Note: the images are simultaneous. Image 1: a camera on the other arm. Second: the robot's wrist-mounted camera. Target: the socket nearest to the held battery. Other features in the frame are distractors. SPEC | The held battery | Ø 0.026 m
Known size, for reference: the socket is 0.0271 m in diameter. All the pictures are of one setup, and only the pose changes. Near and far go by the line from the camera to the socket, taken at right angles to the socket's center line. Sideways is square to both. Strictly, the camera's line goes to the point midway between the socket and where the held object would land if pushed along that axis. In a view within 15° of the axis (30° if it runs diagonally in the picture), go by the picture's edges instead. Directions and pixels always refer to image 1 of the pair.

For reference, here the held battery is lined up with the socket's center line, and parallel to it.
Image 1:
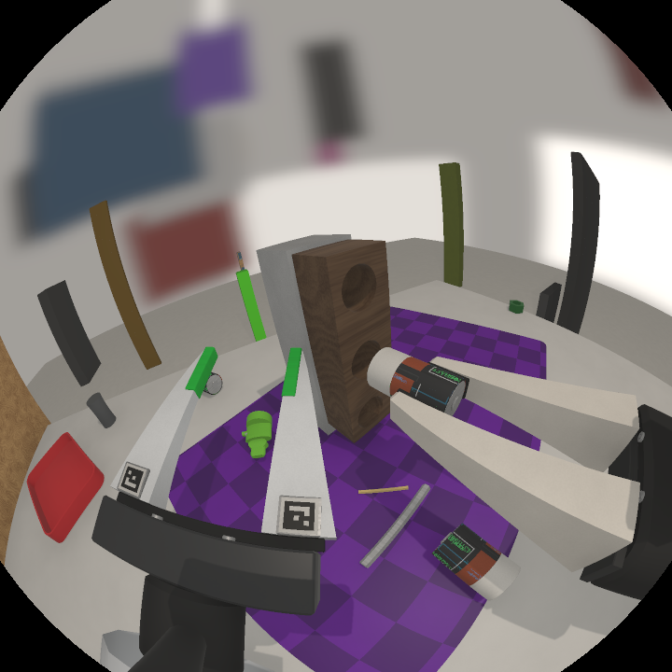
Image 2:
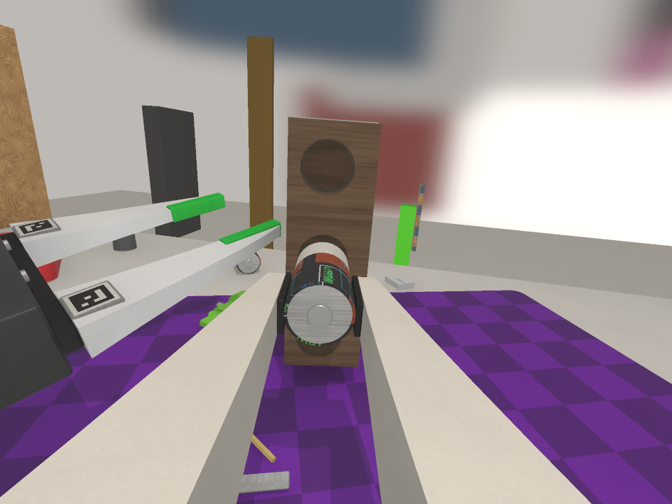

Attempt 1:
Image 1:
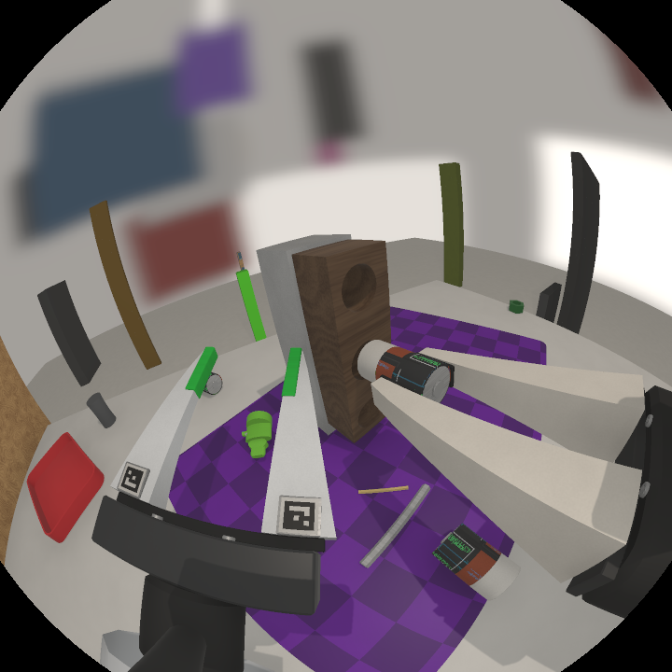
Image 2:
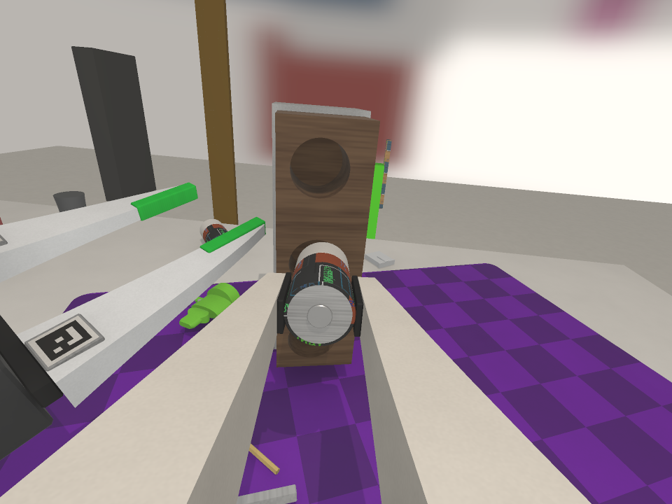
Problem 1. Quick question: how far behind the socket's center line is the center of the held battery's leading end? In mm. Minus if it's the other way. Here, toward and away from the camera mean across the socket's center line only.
+2
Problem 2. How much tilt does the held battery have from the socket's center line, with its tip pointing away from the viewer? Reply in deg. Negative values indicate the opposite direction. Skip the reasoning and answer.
+10
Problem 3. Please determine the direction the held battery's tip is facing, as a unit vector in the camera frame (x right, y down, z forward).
[-0.54, -0.23, 0.81]

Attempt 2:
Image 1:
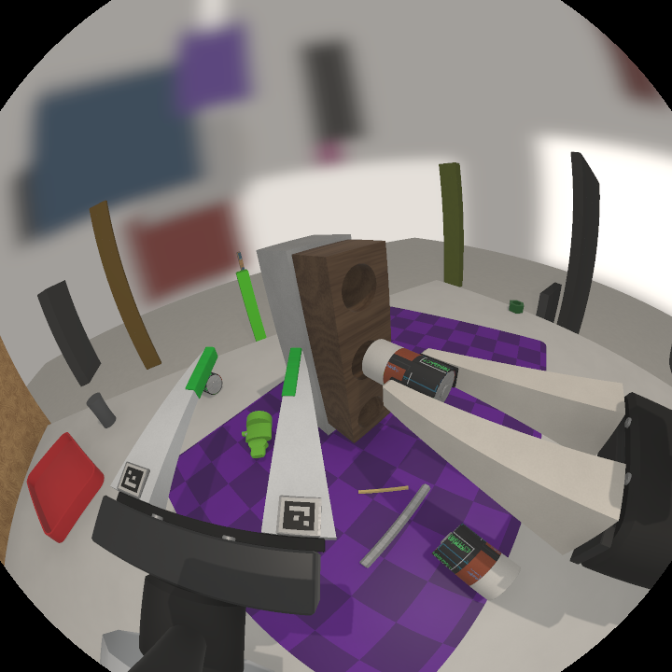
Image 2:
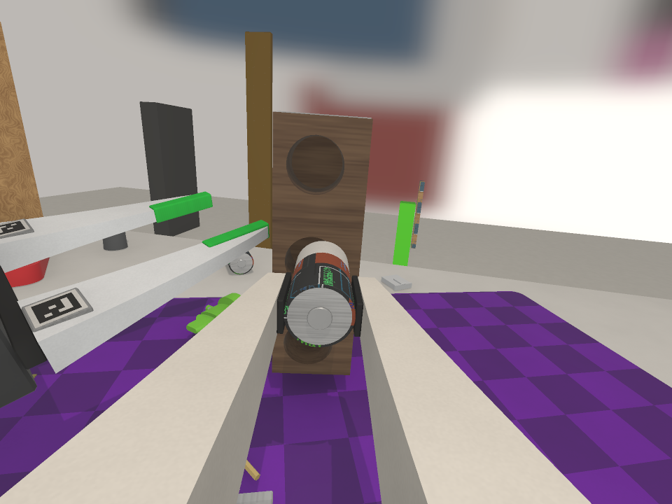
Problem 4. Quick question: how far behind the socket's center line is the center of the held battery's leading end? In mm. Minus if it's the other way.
+4
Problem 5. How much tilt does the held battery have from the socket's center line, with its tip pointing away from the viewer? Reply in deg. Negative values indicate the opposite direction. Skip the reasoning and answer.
-1
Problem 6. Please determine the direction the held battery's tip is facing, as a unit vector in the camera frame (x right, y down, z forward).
[-0.65, -0.31, 0.69]
